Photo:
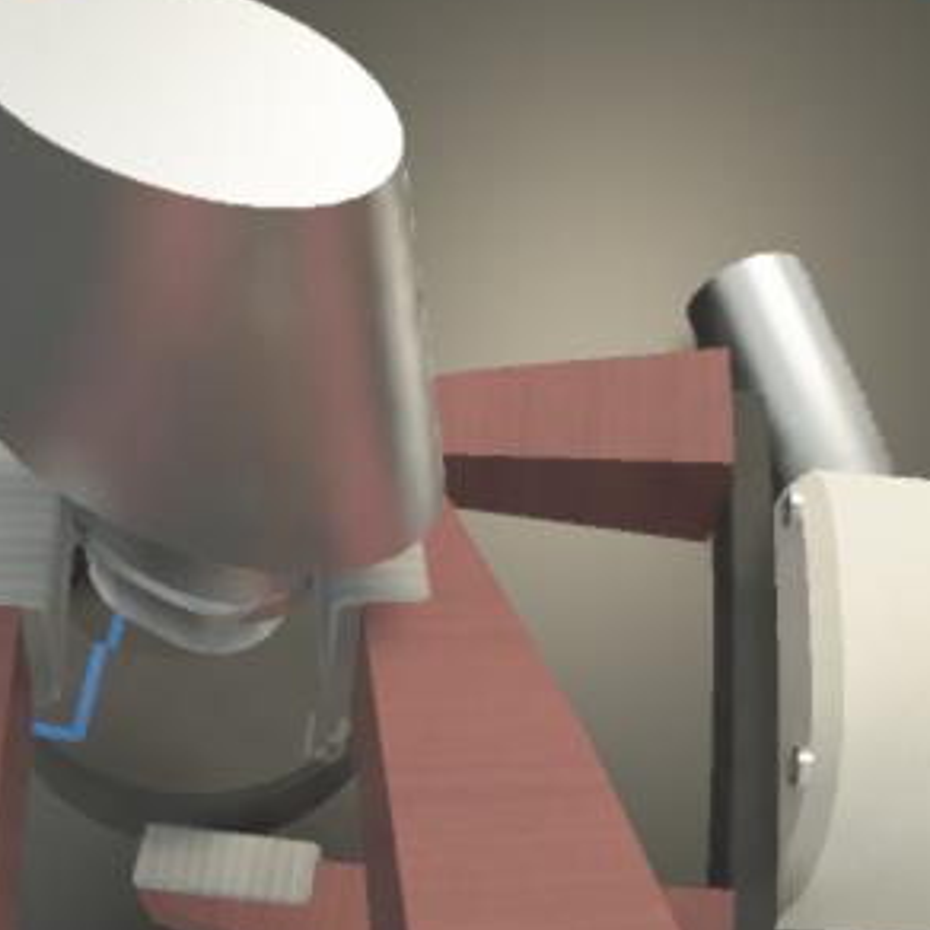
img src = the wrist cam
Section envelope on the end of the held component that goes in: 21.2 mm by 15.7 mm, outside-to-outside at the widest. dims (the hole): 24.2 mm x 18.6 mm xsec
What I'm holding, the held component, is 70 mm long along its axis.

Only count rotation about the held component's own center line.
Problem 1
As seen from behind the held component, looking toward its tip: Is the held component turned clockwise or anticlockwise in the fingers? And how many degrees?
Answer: Clockwise, 31°
